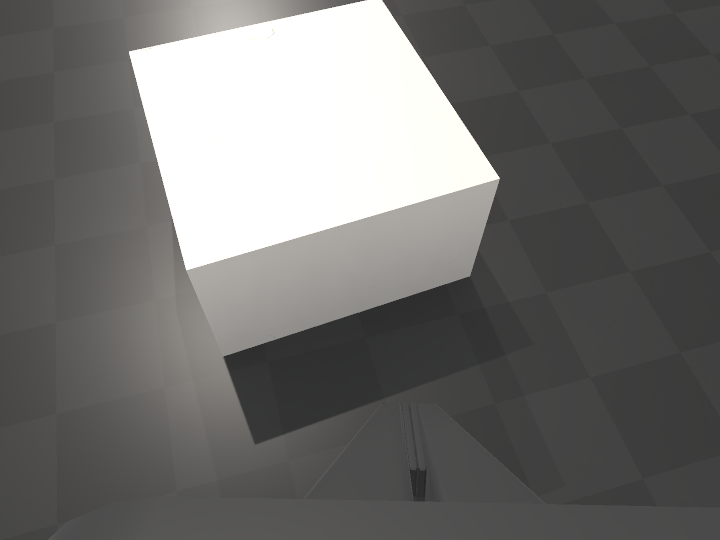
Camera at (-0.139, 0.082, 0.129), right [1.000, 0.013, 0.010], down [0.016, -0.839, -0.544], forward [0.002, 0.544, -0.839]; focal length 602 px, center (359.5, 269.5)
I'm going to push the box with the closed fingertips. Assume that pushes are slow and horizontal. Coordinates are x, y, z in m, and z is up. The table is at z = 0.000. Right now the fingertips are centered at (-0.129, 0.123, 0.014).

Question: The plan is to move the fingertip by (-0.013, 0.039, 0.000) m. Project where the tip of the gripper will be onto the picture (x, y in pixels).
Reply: (348, 251)

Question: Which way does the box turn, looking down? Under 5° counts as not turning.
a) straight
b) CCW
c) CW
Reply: a

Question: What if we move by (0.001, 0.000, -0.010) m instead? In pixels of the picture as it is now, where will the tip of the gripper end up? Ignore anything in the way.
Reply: (409, 430)

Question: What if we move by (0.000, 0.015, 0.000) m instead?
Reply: (405, 343)
